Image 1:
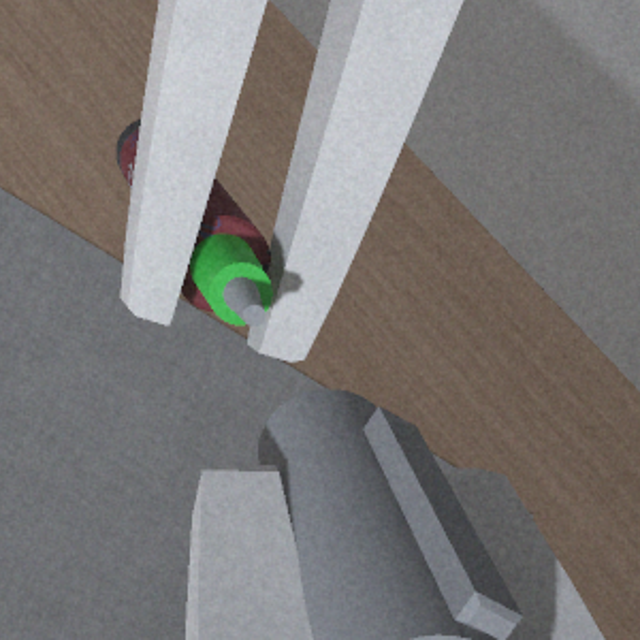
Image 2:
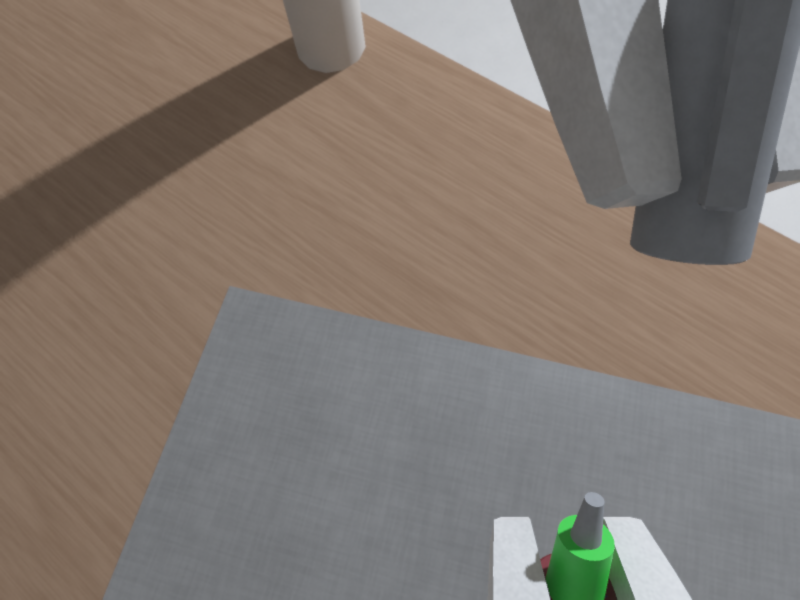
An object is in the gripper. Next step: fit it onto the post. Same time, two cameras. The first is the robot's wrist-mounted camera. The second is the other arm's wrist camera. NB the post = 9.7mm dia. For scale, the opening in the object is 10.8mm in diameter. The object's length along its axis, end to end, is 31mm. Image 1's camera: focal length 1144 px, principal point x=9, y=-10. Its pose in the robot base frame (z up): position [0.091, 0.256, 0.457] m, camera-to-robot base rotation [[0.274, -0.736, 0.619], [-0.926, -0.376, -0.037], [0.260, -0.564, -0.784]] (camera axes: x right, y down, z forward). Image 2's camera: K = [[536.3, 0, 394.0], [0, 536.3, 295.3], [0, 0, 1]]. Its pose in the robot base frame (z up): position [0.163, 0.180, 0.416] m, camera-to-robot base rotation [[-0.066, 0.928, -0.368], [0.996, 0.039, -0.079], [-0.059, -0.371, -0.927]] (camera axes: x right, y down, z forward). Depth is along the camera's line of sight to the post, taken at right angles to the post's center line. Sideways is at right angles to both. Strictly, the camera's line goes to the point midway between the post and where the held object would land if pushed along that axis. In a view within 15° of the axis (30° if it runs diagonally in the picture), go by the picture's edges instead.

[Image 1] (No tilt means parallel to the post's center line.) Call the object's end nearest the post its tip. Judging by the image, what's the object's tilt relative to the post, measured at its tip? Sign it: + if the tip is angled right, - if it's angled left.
2.5°
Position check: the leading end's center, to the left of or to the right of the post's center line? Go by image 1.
Left
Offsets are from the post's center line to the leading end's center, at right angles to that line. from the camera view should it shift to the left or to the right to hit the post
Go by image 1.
to the right
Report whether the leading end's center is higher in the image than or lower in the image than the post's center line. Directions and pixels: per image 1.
Higher
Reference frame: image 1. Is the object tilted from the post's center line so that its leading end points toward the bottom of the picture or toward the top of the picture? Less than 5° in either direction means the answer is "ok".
Up
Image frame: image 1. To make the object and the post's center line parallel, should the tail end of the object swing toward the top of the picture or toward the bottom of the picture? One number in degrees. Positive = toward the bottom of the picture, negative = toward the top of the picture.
-6.9
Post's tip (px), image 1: x=254, y=315
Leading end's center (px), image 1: x=325, y=449
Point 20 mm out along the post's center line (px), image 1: x=294, y=379
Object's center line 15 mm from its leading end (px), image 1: x=370, y=559
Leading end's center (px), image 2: x=687, y=251
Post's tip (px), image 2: x=594, y=499
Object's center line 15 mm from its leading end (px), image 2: x=713, y=115
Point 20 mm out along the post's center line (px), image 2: x=618, y=393
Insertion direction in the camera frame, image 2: [0.00, 0.90, 0.45]
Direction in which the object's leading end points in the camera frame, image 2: [-0.01, 0.94, 0.33]
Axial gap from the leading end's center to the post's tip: 41.7 mm
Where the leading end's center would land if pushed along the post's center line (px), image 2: x=620, y=507
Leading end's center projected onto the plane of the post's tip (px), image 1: x=233, y=297
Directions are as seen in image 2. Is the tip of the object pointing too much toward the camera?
Yes
